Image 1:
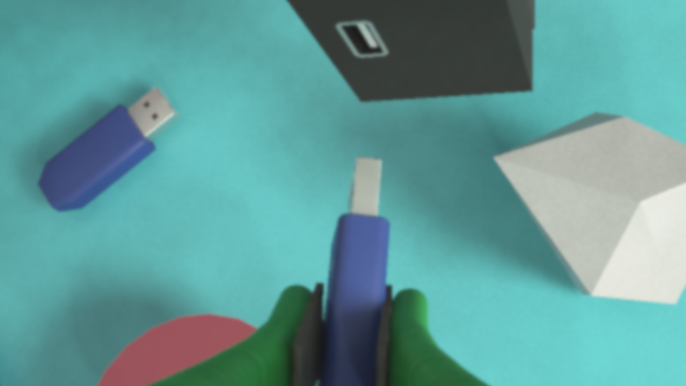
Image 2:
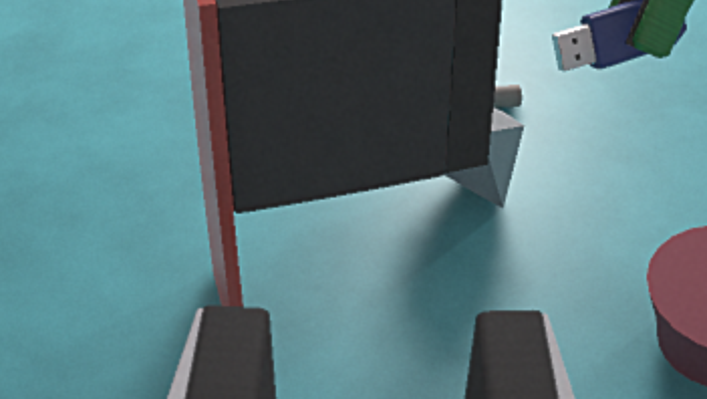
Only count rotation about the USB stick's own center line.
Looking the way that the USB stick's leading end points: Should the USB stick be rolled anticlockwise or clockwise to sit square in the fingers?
Anticlockwise
